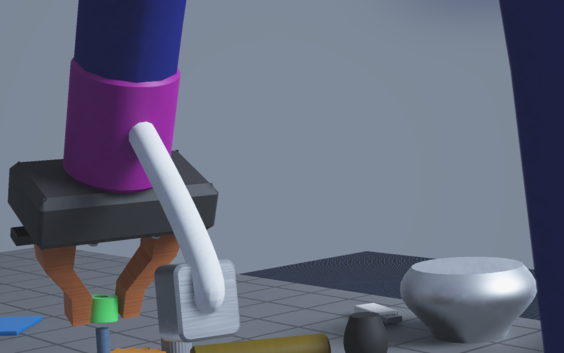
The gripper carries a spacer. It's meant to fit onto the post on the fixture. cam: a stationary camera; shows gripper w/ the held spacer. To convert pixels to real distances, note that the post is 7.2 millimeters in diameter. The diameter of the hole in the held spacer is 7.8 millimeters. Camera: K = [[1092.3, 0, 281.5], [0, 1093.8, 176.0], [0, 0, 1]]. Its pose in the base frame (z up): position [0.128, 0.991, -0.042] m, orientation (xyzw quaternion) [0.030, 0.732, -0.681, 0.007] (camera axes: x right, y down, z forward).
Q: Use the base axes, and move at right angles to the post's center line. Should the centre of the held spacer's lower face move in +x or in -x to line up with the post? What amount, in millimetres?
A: -x, 0.7 mm

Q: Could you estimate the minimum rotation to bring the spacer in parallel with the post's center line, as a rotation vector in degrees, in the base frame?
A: [-2, 5, 0]

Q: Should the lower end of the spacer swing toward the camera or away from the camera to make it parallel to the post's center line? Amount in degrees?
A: Away, 2°

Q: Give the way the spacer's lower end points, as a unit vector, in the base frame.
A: [0.08, 0.04, -1.00]

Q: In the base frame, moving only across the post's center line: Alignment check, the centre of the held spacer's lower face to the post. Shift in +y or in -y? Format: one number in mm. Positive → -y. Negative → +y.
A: -1.3

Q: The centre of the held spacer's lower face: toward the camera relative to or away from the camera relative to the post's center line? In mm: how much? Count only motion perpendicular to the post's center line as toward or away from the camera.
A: Hard to tell from this view: probably between 1.0 mm toward and 11.0 mm away. I'd look again from closer, or from another side.

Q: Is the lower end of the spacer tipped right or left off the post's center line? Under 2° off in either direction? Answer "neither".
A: Left
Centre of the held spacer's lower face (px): (100, 320)
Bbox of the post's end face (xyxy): [95, 327, 108, 329]
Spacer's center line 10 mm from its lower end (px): (101, 302)
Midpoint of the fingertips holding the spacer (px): (102, 314)
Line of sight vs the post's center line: 79°
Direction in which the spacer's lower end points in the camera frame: [-0.03, 1.00, 0.03]
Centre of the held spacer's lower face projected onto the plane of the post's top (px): (101, 328)
